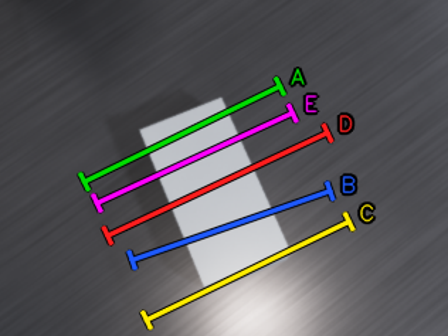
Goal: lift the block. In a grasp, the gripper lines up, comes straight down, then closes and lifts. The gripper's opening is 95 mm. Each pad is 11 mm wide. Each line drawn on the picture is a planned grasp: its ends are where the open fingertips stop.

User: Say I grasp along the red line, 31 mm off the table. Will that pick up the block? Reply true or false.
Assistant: false
